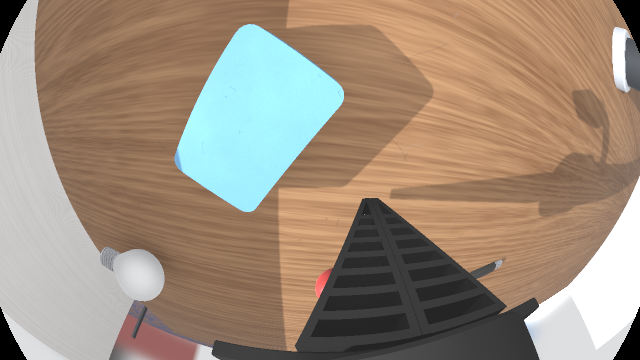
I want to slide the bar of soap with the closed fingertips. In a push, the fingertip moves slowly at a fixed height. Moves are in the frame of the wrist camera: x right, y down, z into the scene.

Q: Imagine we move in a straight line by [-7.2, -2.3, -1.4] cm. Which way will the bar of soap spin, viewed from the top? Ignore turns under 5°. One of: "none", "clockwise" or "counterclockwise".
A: clockwise
